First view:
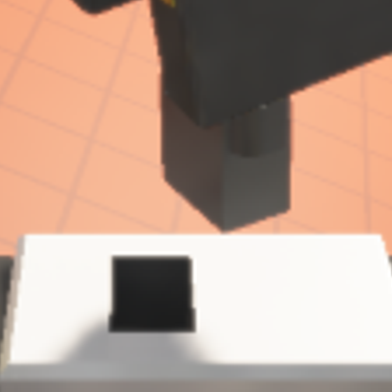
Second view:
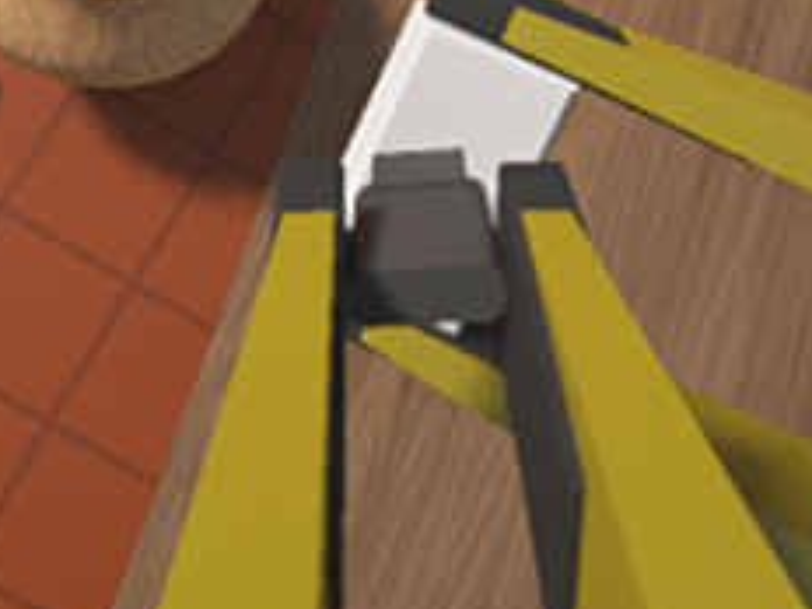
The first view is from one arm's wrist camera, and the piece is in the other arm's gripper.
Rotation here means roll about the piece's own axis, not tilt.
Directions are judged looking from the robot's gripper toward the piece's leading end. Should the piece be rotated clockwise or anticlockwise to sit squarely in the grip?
clockwise
